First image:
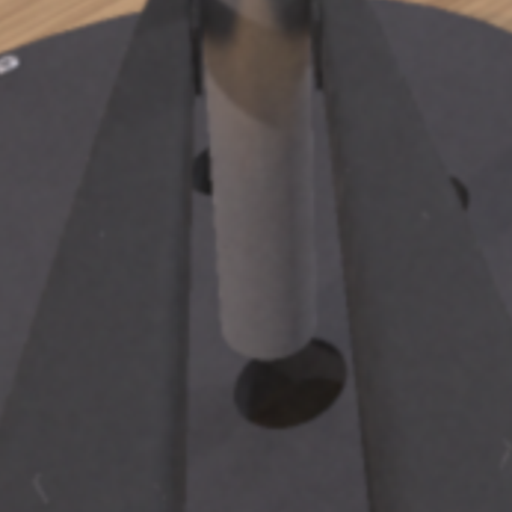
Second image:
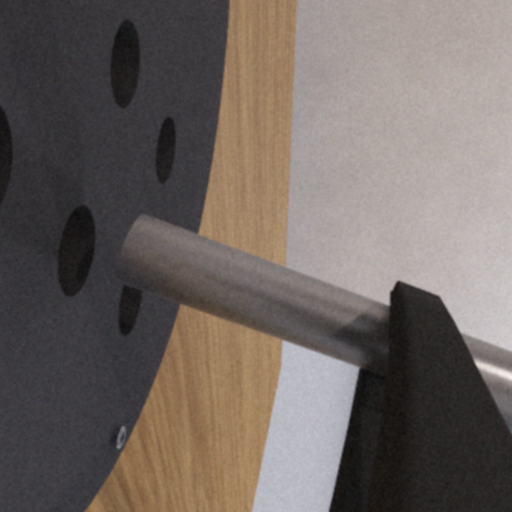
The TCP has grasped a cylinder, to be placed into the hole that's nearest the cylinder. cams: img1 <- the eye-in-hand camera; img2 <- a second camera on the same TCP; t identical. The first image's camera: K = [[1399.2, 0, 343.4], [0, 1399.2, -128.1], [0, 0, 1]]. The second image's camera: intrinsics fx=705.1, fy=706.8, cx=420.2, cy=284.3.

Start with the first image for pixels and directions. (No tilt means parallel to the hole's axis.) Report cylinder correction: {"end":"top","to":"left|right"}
{"end":"top","to":"left"}
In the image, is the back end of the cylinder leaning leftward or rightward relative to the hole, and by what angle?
Rightward, 12.2°
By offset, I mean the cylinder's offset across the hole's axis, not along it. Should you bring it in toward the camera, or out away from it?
In toward the camera
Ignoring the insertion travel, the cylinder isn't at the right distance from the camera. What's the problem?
It's too far from the camera.
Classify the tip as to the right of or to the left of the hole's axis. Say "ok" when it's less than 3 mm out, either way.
ok
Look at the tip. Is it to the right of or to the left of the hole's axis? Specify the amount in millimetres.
0.2 mm left
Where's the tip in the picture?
[269, 323]
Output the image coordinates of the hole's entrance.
[290, 381]
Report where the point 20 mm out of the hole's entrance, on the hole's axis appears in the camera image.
[251, 267]
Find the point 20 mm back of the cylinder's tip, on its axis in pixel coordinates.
[263, 203]
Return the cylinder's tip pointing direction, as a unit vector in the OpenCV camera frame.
[0.01, 0.90, 0.44]
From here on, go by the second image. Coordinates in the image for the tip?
[131, 247]
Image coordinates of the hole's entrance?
[77, 251]
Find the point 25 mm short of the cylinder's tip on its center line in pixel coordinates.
[269, 298]
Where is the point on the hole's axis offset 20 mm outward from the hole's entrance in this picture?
[199, 269]
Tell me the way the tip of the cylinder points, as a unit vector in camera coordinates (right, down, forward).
[-0.92, -0.35, -0.17]
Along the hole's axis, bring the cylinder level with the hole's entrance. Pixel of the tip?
[84, 240]
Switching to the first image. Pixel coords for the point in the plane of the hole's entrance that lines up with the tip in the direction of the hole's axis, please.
[283, 366]
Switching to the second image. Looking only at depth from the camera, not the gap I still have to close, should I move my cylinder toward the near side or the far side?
Toward the near side.
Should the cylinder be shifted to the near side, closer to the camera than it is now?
Yes
